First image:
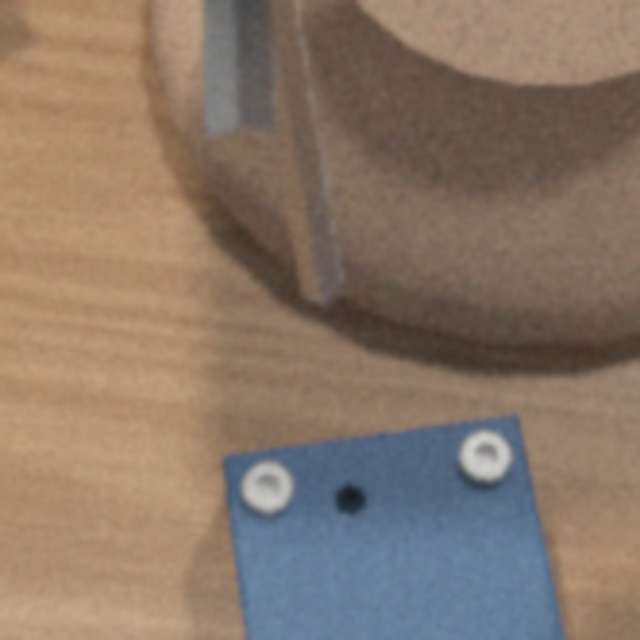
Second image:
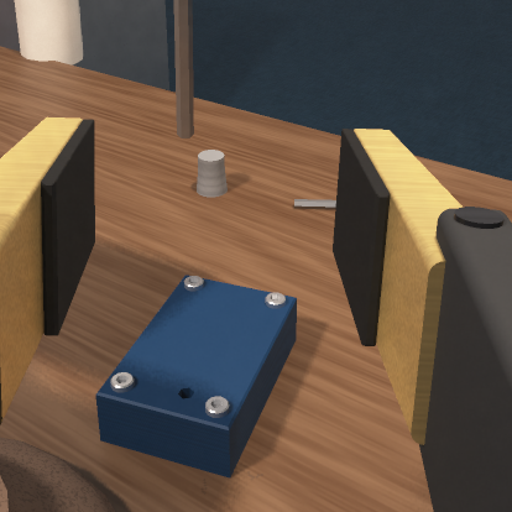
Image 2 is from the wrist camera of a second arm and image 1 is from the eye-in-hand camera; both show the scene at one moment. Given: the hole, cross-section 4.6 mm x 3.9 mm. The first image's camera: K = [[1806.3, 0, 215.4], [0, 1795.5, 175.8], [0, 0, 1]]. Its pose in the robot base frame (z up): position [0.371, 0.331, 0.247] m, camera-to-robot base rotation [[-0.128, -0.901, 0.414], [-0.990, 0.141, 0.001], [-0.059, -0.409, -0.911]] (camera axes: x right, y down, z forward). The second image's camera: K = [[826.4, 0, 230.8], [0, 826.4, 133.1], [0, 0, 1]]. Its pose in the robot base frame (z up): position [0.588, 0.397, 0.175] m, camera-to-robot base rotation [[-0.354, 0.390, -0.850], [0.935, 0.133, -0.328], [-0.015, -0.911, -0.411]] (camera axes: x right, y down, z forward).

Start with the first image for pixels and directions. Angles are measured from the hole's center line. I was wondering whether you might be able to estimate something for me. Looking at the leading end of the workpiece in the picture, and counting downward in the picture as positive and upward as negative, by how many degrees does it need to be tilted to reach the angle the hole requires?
-4°
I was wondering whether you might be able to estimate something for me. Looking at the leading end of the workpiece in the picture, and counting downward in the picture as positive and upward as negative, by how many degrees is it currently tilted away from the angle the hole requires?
+4°
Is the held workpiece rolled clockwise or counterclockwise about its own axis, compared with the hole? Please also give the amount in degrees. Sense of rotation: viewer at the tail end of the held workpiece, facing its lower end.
Clockwise, 5 degrees
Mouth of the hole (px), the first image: (350, 499)
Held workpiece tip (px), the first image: (322, 286)
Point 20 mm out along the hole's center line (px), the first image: (352, 458)
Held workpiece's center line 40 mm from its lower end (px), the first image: (279, 50)
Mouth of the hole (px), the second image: (186, 393)
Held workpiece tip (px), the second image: (185, 135)
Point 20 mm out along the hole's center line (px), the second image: (183, 334)
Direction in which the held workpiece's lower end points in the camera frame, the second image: [-0.01, 0.87, 0.50]
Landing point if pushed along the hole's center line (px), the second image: (196, 397)
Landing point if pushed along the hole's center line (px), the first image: (325, 499)
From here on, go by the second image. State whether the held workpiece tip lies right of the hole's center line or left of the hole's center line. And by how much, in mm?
Right, 2.7 mm
